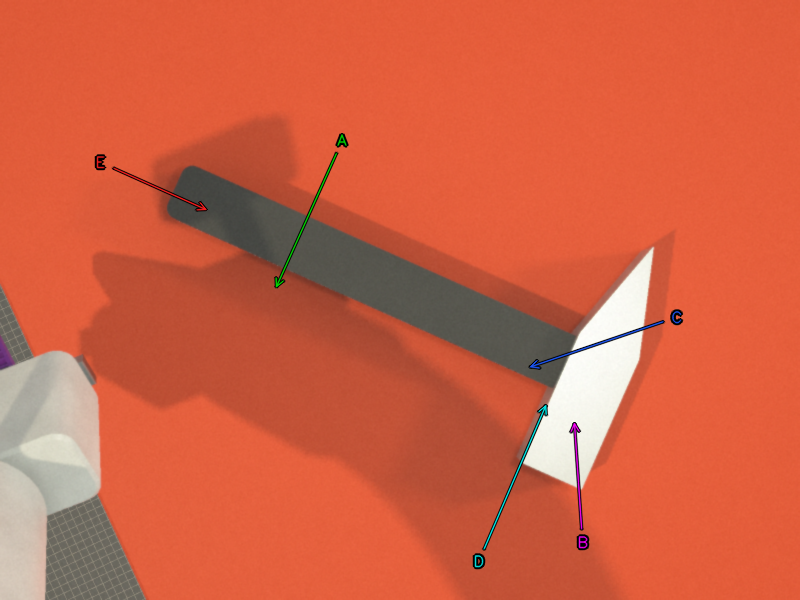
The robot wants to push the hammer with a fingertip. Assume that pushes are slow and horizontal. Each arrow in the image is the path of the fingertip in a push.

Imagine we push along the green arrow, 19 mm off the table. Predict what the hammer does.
It slides, and turns counterclockwise by about 20° (seen from above).
